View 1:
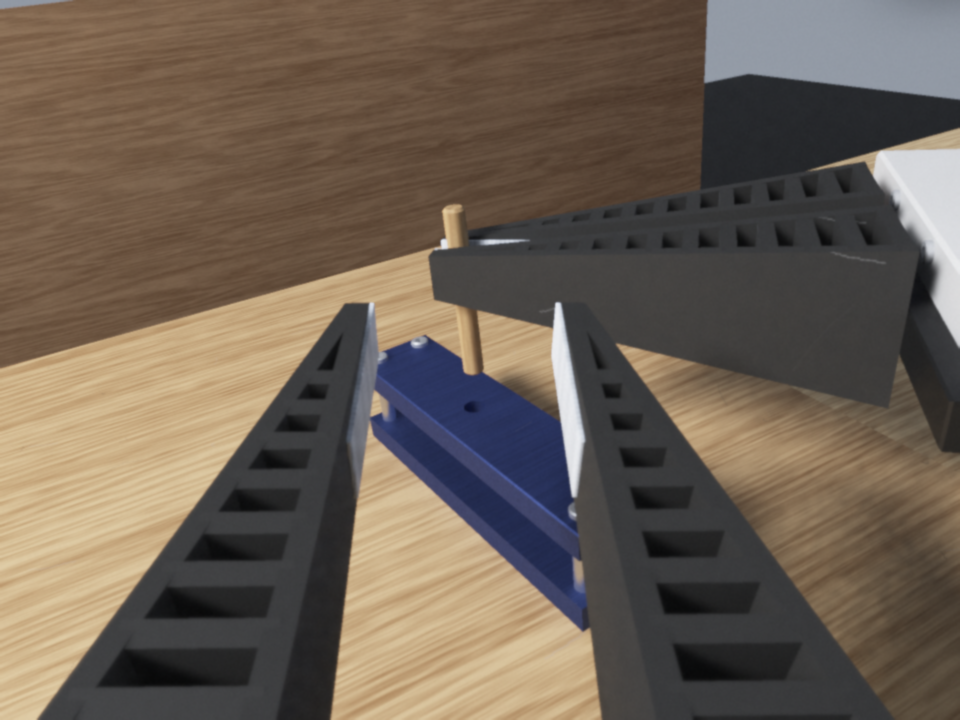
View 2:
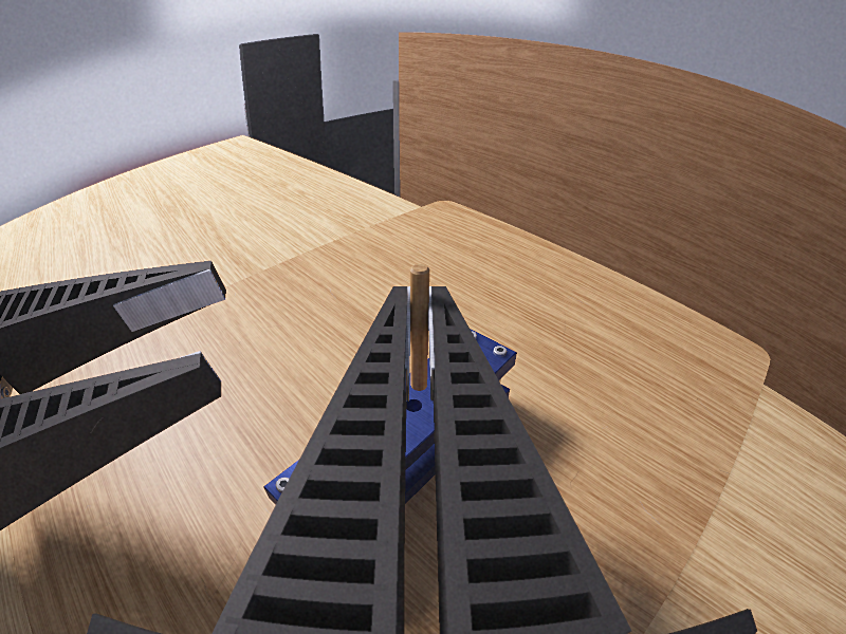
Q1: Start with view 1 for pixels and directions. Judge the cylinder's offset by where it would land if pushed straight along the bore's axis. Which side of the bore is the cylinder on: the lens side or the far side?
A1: the far side
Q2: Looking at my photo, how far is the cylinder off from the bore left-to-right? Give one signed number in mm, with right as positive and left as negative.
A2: +1.1 mm
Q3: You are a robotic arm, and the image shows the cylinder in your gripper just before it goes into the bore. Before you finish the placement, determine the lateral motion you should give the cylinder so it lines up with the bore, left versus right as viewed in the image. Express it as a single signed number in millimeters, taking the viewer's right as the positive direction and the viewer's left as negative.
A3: -1.1 mm
